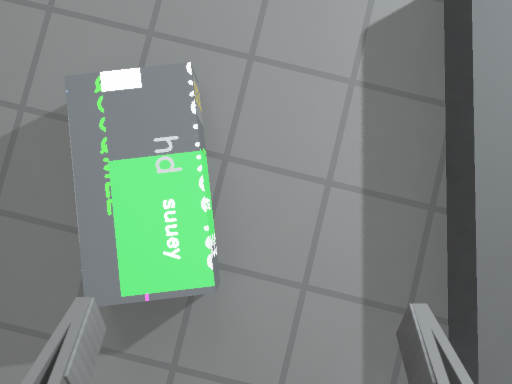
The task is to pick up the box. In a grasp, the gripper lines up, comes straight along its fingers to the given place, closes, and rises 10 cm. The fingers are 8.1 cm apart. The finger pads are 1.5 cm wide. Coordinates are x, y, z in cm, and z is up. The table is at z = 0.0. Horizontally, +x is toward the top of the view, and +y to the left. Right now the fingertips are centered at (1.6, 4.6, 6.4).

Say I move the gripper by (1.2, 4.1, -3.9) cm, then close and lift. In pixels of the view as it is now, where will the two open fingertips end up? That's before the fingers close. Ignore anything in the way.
(25, 256) and (249, 260)

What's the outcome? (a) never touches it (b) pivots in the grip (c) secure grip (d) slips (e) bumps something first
c

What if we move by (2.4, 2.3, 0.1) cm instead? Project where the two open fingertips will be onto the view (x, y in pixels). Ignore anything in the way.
(14, 224) and (315, 230)

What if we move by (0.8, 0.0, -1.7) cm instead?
(121, 273) and (382, 279)

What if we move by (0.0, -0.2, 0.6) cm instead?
(98, 318) and (416, 324)

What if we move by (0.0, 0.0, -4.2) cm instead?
(142, 287) and (362, 291)

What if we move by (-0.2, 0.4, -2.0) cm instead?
(111, 307) and (368, 312)
